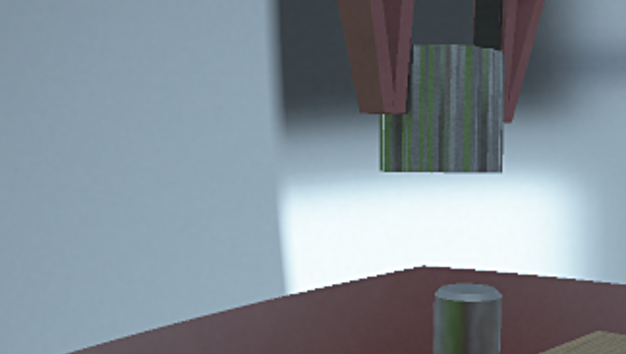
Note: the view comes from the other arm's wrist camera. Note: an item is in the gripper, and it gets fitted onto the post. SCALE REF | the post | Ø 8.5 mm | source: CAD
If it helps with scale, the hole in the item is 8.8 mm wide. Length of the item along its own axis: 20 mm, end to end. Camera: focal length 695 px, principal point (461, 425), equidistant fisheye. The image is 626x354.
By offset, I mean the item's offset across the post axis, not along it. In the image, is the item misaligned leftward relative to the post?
Yes
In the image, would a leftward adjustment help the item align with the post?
No
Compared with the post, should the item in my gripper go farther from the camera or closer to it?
It should go closer to the camera.
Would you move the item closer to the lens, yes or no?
Yes
